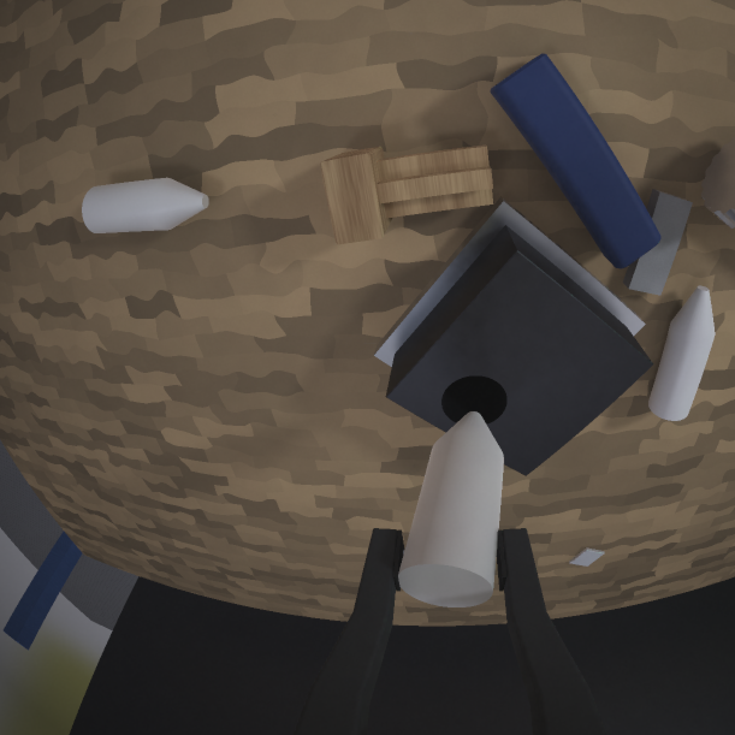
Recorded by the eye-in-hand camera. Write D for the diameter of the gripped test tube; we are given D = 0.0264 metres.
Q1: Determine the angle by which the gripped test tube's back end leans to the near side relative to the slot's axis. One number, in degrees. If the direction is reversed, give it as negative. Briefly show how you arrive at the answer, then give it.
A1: If it were straight, the gripped test tube would be seen about 41° from end-on
It's seen about 40° from end-on
Its back end leans 41 - 40 = 1° to the near side, so its tip points to the far side
Answer: 1
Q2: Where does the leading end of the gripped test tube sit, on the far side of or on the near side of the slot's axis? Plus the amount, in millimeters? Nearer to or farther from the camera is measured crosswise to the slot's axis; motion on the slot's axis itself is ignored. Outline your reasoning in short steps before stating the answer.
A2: Tip at (473, 417), slot at (474, 402)
Gap along the axis ≈ 15.1 mm
Pushed straight in, it lands at (472, 395)
Its miss has a component of 7.4 px to the near side
Scale that way ≈ 1.79 px/mm
Offset = 7.4 / 1.79 = 4.1 mm
Answer: Near side, 4.1 mm
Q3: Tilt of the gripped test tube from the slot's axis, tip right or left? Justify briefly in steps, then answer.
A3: Tip at (473, 417)
50 mm back along its center line: (457, 514)
If it were straight, that would be at (480, 516)
The difference has a component of 22.3 px left
At about 3.17 px/mm, that's 22.3 / 3.17 = 7.0 mm
Its back end leans asin(7.0 / 50) = 8° that way, so its tip points right
Answer: Right
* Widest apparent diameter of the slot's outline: 66 px
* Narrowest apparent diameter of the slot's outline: 51 px
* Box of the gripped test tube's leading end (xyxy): [465, 411, 481, 423]
